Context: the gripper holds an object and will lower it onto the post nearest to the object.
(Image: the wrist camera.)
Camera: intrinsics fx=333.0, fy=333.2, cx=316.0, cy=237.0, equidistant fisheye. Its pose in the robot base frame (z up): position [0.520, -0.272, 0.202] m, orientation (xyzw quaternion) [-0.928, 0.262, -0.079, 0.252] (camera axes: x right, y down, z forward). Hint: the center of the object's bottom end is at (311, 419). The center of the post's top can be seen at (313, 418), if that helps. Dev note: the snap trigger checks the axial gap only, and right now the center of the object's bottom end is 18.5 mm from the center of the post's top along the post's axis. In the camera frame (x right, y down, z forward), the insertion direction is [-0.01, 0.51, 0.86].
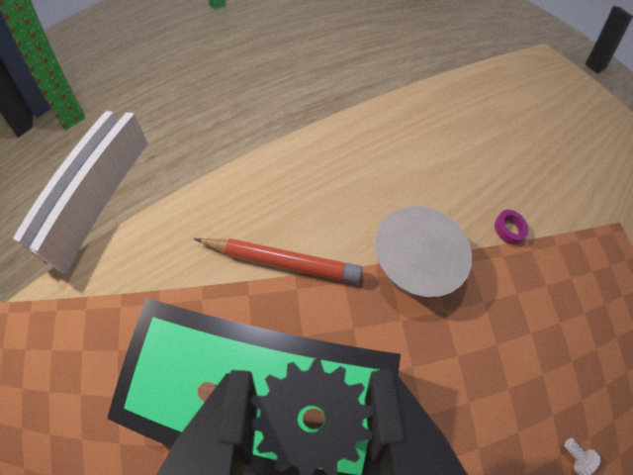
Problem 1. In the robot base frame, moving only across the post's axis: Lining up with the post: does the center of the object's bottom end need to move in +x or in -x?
+x
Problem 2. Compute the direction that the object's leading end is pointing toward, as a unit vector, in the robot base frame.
[0.00, 0.00, -1.00]
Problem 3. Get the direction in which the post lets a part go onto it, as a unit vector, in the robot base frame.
[0.00, 0.00, -1.00]
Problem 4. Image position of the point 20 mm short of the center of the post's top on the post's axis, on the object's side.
(314, 419)
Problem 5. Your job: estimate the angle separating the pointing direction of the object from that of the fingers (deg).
63
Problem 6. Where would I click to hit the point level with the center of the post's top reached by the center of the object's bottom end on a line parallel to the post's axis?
(311, 418)
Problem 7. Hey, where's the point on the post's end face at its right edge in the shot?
(324, 418)
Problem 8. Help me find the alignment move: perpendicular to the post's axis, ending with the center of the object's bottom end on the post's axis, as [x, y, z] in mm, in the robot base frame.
[0.6, -0.4, 0.0]
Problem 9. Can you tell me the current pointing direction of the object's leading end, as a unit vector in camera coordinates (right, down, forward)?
[-0.01, 0.51, 0.86]
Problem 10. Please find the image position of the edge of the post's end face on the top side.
(313, 408)
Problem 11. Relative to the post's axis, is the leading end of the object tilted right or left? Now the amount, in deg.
0°
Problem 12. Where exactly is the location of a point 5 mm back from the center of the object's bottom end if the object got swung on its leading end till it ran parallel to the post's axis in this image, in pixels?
(311, 419)
